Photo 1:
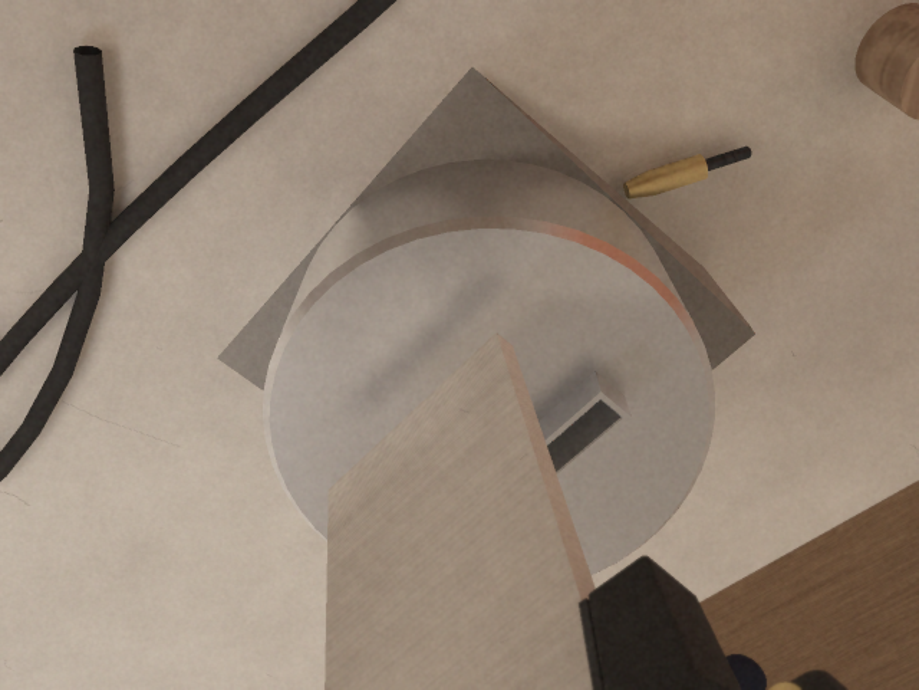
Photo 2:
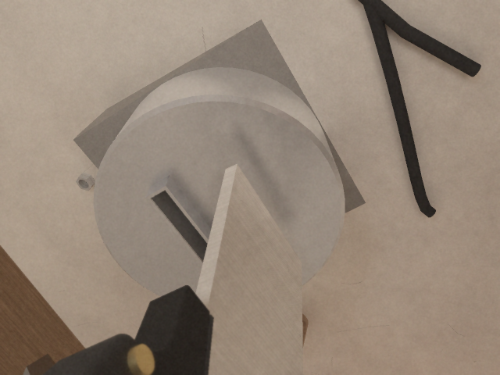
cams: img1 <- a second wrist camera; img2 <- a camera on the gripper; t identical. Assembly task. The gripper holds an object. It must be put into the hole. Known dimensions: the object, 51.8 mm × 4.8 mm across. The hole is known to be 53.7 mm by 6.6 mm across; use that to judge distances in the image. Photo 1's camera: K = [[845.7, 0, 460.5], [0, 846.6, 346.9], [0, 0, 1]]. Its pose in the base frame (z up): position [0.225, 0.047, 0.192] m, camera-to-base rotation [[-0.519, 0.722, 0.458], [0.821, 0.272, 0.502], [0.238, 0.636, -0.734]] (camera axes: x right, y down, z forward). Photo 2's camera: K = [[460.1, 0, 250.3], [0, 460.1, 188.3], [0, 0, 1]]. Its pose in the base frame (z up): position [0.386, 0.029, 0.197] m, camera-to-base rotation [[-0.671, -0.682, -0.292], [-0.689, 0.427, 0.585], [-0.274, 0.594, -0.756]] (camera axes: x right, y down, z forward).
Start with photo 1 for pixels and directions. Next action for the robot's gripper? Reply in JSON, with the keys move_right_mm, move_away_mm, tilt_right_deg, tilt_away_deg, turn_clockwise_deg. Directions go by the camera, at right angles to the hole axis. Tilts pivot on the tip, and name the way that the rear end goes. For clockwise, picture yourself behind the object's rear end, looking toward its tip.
{"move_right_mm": 23.7, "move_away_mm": 22.8, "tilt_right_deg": -7, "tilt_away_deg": -3, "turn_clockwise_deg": -2}
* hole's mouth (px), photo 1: (526, 482)
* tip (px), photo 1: (417, 419)
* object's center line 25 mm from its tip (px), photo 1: (427, 498)
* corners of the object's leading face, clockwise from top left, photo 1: (328, 489), (496, 331), (512, 345), (345, 499)
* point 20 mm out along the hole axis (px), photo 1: (532, 540)
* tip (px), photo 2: (266, 217)
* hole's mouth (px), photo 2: (197, 243)
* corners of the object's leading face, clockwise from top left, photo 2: (225, 168), (237, 163), (301, 261), (291, 265)
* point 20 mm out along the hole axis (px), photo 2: (191, 273)
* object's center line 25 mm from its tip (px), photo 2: (262, 263)
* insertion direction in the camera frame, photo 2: [0.00, -0.47, 0.88]
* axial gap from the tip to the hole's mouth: 7.7 mm
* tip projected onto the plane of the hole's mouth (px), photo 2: (265, 207)
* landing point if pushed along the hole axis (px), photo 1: (418, 400)
